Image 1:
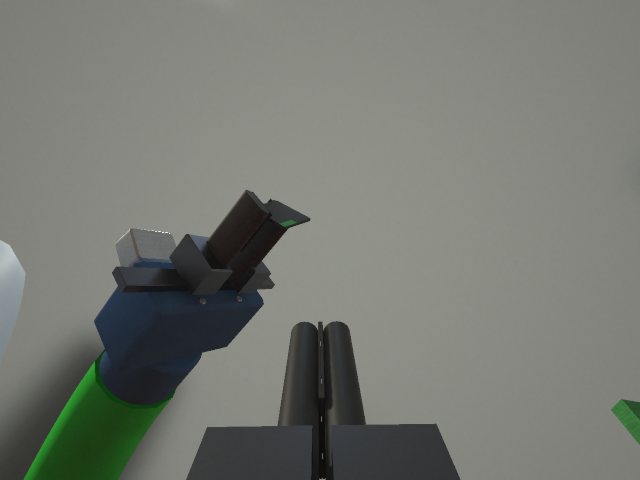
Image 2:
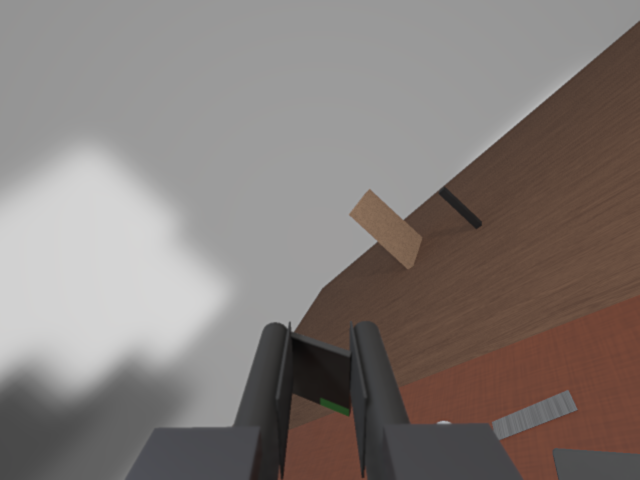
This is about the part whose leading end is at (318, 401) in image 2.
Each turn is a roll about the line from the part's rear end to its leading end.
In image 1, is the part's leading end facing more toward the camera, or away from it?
toward
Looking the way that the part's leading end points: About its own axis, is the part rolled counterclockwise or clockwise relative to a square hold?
clockwise
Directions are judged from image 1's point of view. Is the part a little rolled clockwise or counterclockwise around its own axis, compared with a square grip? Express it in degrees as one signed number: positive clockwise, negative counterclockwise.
-25
